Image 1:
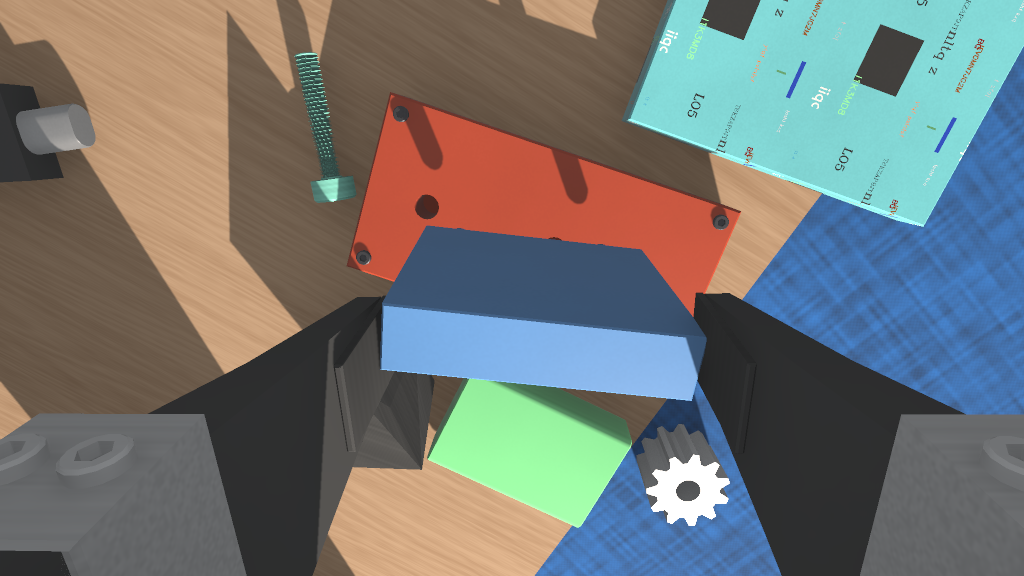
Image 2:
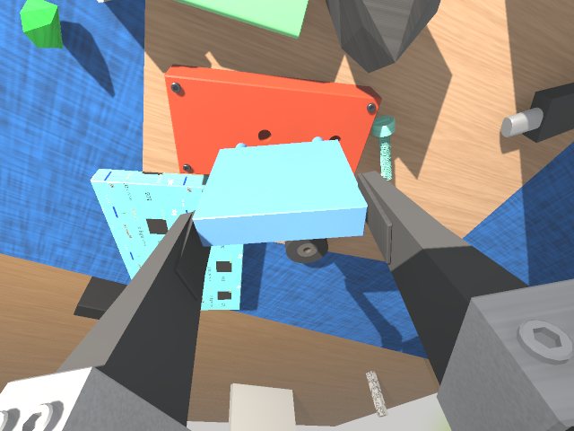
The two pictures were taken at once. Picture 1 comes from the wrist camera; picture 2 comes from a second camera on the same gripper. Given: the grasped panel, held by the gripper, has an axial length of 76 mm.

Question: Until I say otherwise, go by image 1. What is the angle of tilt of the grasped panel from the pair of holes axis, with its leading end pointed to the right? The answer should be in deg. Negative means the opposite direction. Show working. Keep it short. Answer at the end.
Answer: Leading end at (530,246)
50 mm back along its center line: (536,304)
If it were straight, that would be at (526,286)
The difference has a component of 10.0 px to the right
At about 4.13 px/mm, that's 10.0 / 4.13 = 2.4 mm
Its rear end leans asin(2.4 / 50) = 3° that way, so its leading end points to the left
=> -3
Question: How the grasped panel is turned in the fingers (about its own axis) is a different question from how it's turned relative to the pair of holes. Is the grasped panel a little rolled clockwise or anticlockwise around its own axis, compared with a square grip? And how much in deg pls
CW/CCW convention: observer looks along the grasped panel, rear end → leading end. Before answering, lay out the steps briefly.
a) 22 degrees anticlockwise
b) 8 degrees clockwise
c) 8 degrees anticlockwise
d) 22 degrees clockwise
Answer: Across its leading end, its midline runs from (449,237) to (609,255)
Square in the fingers, that would run from (449,248) to (611,244)
So it's rolled about 8° clockwise
=> b
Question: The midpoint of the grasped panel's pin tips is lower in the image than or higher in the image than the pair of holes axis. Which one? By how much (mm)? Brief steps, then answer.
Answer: Leading end at (530,246), pair of holes at (490,228)
Gap along the axis ≈ 10.2 mm
Pushed straight in, it lands at (530,240)
Its miss has a component of 12.0 px toward the bottom of the picture
Scale that way ≈ 2.87 px/mm
Offset = 12.0 / 2.87 = 4.2 mm
=> 4.2 mm lower
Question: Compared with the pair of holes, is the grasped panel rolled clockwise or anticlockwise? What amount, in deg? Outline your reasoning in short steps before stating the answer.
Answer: Across its leading end, its midline runs from (449,237) to (609,255)
Matched to the pair of holes, that would run from (452,221) to (605,269)
So it's rolled about 11° anticlockwise
=> 11 degrees anticlockwise
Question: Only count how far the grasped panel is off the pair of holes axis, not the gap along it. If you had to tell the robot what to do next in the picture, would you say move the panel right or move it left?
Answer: I'd say move it left.
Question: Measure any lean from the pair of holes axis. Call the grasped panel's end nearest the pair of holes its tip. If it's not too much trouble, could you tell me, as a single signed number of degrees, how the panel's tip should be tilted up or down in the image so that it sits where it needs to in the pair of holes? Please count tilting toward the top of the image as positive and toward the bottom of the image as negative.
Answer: -5°
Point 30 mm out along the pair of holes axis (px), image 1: (482,244)
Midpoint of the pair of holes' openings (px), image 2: (300,138)
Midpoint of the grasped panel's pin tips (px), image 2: (279,145)
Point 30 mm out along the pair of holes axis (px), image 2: (307,163)
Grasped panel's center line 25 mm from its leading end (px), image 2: (279,164)
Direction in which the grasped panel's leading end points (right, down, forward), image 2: [-0.02, -0.61, 0.79]
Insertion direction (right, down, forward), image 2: [-0.09, -0.67, 0.73]
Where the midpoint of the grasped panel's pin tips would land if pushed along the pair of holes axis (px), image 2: (278,137)
